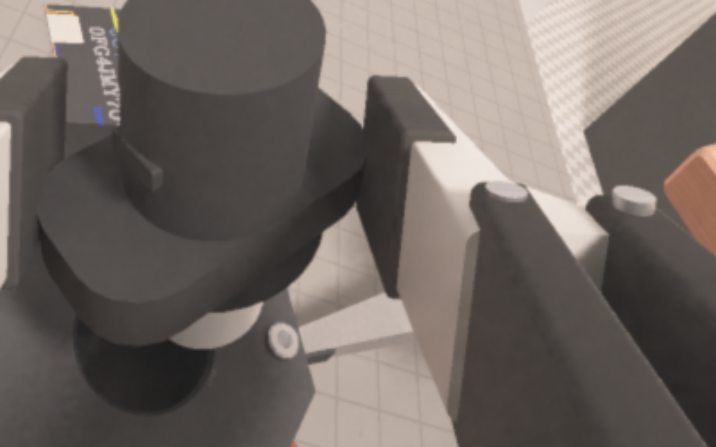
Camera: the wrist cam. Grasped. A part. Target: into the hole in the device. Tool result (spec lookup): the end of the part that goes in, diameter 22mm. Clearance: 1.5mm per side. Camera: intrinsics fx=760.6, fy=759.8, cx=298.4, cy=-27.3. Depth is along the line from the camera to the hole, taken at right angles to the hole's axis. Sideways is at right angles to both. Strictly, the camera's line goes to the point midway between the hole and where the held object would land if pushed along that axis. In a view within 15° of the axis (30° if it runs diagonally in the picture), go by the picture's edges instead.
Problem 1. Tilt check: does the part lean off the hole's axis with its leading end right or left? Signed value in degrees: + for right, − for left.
+20.1
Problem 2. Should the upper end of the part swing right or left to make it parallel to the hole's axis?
Right
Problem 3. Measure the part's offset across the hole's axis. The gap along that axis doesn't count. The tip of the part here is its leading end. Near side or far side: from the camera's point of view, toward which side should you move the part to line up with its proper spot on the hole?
Near side
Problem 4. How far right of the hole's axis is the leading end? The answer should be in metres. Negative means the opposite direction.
+0.004
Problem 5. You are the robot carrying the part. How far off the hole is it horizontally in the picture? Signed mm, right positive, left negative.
+4 mm
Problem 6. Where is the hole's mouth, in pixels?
(146, 335)
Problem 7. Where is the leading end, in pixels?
(205, 296)
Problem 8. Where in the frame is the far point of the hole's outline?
(186, 287)
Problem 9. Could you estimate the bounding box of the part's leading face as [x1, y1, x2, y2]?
[149, 249, 259, 348]
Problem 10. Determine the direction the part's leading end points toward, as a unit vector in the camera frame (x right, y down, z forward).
[-0.11, 0.83, 0.55]
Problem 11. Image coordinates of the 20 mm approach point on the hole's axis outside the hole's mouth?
(187, 283)
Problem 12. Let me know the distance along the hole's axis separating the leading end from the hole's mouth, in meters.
0.004 m
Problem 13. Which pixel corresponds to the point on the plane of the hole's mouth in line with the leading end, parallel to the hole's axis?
(197, 305)
